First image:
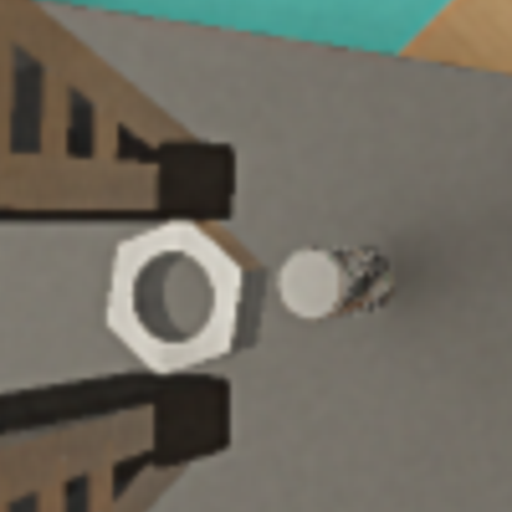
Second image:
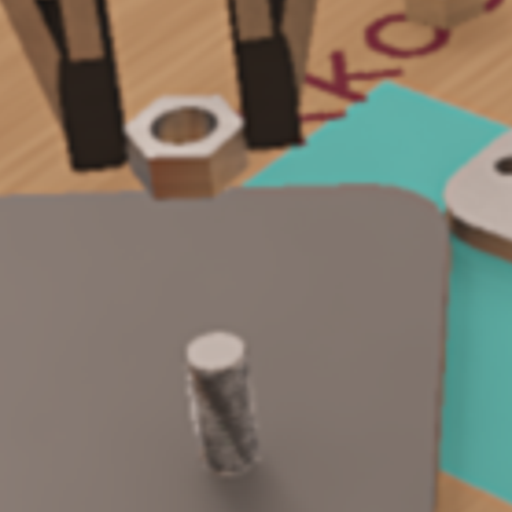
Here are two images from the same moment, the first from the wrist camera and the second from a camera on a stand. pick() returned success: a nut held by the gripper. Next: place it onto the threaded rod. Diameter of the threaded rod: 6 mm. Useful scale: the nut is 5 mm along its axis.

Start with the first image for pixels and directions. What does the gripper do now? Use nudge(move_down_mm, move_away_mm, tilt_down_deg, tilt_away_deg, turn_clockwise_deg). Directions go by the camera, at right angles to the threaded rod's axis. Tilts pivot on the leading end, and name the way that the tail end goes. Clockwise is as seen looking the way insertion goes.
nudge(0.0, 0.1, 0, 0, 0)
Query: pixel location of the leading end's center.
x=203, y=294
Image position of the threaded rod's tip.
x=310, y=284
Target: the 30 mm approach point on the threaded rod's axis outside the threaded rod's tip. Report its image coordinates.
x=146, y=299
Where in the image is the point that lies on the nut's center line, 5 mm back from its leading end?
x=173, y=297
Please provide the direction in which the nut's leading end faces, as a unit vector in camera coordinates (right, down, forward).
[0.23, 0.01, 0.97]
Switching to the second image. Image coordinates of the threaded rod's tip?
x=215, y=350
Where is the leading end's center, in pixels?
x=190, y=171
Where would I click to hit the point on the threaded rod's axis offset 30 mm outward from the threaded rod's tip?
x=178, y=90
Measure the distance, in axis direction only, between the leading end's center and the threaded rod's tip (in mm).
21 mm
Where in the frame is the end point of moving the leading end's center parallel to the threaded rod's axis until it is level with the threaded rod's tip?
x=215, y=351
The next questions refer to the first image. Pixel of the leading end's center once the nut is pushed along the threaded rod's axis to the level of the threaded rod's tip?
x=311, y=284
